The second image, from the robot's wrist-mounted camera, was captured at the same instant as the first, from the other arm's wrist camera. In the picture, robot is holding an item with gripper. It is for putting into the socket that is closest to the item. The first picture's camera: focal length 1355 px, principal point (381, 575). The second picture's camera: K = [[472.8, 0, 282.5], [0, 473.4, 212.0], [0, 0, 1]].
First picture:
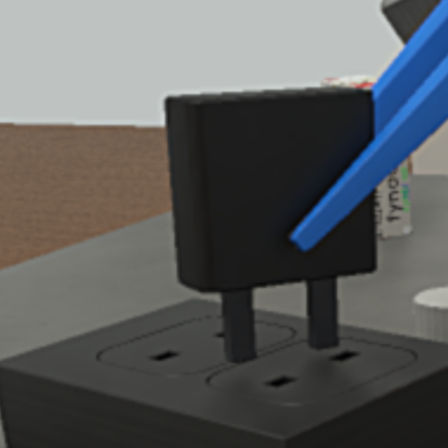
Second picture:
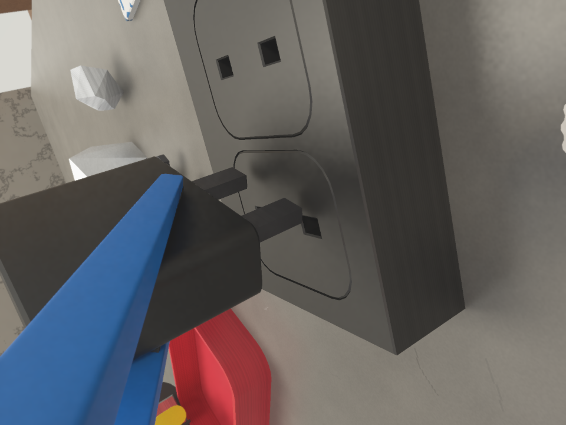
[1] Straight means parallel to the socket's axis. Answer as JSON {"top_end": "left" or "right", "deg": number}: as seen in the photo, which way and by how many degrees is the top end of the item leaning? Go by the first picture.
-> {"top_end": "right", "deg": 3}
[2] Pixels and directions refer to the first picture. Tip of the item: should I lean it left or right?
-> Right.
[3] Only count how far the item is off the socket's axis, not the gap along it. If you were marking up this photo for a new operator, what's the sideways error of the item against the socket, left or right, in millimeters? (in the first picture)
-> Left, 6.8 mm
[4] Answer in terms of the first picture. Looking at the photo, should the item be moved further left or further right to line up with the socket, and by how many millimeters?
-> Further right, 6.8 mm
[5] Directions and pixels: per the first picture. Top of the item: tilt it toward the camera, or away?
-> Toward
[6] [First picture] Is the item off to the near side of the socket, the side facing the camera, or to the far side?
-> far
